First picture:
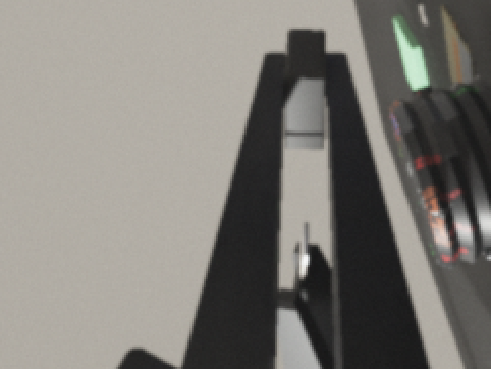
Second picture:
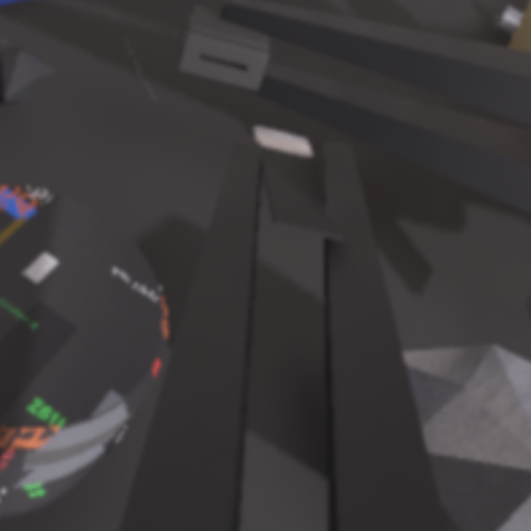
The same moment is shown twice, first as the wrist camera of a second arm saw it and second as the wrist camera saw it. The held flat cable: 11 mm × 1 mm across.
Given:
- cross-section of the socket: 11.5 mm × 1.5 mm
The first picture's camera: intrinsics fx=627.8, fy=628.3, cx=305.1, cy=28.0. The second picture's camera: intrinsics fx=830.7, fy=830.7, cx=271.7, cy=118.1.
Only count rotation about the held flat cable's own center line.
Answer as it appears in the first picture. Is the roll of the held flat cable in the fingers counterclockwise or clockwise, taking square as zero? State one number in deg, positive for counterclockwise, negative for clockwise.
16
